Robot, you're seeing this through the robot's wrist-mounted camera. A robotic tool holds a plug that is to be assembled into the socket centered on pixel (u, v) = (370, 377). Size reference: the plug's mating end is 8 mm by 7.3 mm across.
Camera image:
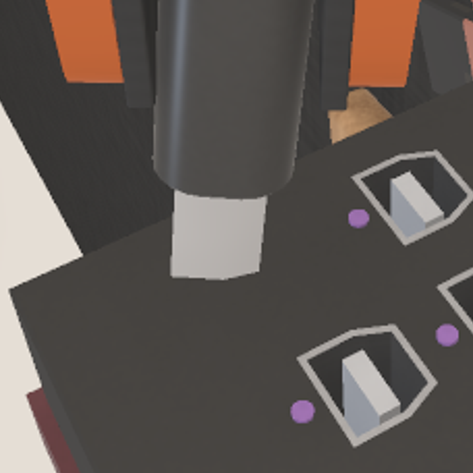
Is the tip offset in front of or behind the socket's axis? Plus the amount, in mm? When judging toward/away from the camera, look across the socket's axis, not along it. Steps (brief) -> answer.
Tip at (217, 246), socket at (370, 377)
Gap along the axis ≈ 10.3 mm
Pushed straight in, it lands at (227, 315)
Its miss has a component of 74.7 px away from the viewer
Scale that way ≈ 9.61 px/mm
Offset = 74.7 / 9.61 = 7.8 mm
Final answer: behind, 7.8 mm
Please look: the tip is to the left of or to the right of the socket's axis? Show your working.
Tip at (217, 246), socket at (370, 377)
Gap along the axis ≈ 10.3 mm
Pushed straight in, it lands at (227, 315)
Its miss has a component of 137.5 px to the left
Scale that way ≈ 11.17 px/mm
Offset = 137.5 / 11.17 = 12.3 mm
Final answer: left
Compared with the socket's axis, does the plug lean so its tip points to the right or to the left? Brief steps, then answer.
Tip at (217, 246)
20 mm back along its center line: (231, 61)
If it were straight, that would be at (192, 83)
The difference has a component of 39.2 px to the right
At about 13.23 px/mm, that's 39.2 / 13.23 = 3.0 mm
Its rear end leans asin(3.0 / 20) = 9° that way, so its tip points to the left
Final answer: left
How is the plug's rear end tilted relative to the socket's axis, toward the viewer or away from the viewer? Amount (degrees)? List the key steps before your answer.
Tip at (217, 246)
20 mm back along its center line: (231, 61)
If it were straight, that would be at (192, 83)
The difference has a component of 22.3 px away from the viewer
At about 9.23 px/mm, that's 22.3 / 9.23 = 2.4 mm
Its rear end leans asin(2.4 / 20) = 7° that way, so its tip points toward the viewer
Final answer: away, 7°
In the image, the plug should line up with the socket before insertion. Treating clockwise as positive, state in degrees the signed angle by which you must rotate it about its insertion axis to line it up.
-29°
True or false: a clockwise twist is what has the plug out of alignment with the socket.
True
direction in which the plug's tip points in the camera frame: [-0.11, 0.81, 0.58]
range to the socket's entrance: 11.4 cm
